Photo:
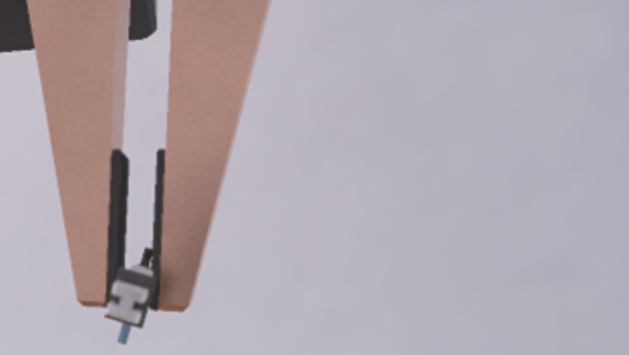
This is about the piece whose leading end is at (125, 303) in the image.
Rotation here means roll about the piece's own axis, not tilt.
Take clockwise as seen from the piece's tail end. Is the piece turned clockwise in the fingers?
No

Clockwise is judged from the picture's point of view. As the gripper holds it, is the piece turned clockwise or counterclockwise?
Clockwise

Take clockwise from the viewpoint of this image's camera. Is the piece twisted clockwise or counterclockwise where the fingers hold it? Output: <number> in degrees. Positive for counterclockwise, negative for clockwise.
-14
